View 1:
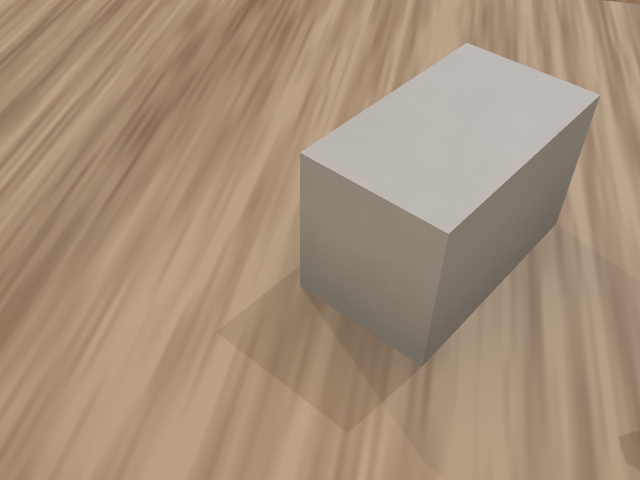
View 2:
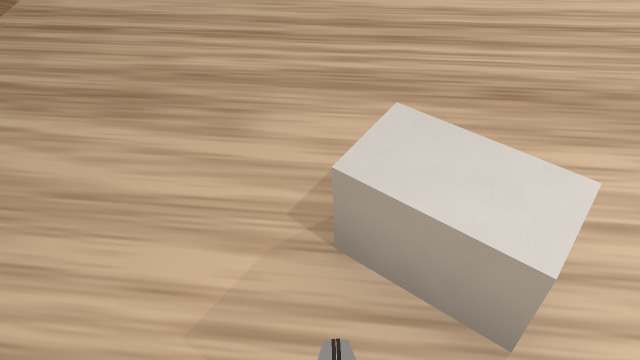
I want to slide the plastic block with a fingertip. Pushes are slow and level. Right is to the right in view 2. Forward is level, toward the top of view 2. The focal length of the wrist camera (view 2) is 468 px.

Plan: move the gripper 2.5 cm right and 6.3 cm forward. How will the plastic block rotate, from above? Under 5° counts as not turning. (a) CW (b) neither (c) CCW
a

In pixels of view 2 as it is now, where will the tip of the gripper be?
(400, 180)

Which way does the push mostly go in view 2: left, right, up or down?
up
